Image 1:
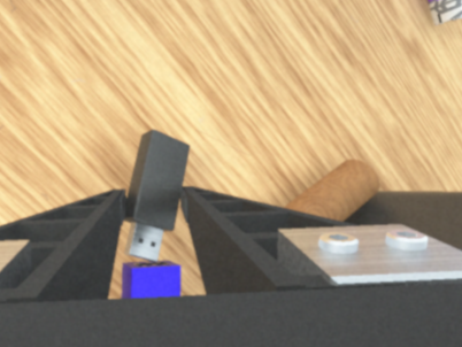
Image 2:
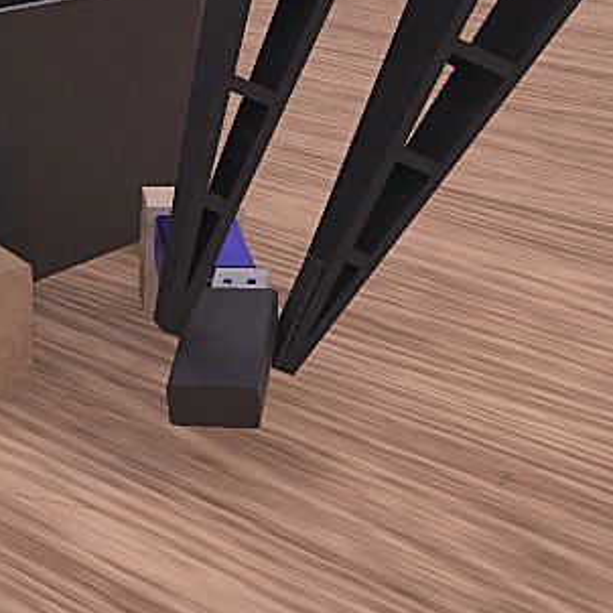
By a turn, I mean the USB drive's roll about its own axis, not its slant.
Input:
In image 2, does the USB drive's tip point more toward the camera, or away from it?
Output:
away

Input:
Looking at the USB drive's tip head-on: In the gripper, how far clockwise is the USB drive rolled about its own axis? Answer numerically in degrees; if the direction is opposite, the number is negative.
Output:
31

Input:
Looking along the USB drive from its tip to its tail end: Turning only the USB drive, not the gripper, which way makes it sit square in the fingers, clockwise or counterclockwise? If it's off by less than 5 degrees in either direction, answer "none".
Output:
counterclockwise
